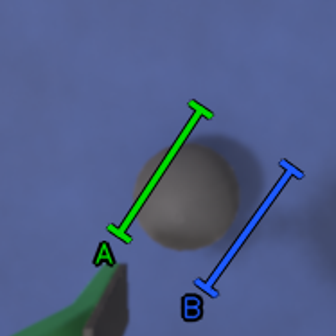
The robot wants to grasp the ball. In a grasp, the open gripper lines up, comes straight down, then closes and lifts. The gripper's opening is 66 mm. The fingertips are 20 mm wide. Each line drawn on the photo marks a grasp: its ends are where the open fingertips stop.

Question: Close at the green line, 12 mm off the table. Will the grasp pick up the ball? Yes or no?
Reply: Yes
